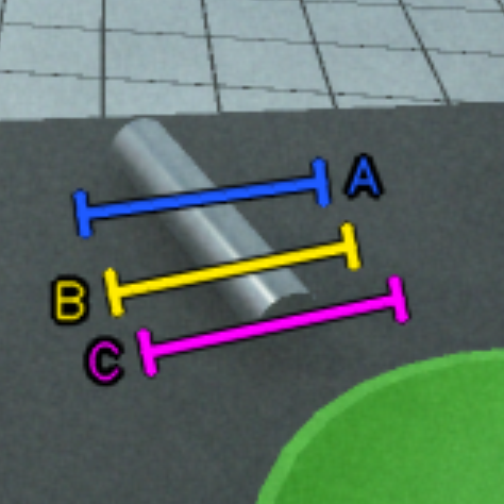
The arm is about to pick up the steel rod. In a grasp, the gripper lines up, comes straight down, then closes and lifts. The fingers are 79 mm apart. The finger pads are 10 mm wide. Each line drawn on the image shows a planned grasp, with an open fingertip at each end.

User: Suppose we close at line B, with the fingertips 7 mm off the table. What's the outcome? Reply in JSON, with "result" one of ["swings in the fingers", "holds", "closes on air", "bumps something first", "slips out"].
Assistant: {"result": "holds"}
